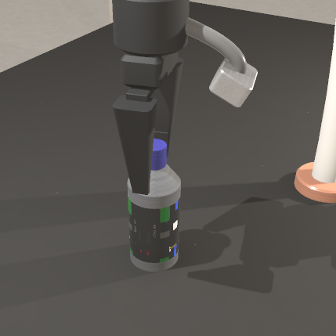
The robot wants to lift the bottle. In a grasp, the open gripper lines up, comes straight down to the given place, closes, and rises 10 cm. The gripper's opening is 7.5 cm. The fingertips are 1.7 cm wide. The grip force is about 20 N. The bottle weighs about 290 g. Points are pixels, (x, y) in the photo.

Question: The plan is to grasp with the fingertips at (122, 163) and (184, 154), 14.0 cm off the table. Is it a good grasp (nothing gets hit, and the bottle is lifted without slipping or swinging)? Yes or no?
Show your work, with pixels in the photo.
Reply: Way in: clear.
The fingers overlap it by 2.4 cm from their tips.
Width at the pads: 2.7 cm
Once gripped, the pads press on it about 10° from head-on.
Weight: about 290 g
Center of mass: (154, 214), 0.9 cm horizontally from the middle of where it's gripped
The pads can hold that.
Answer: Yes
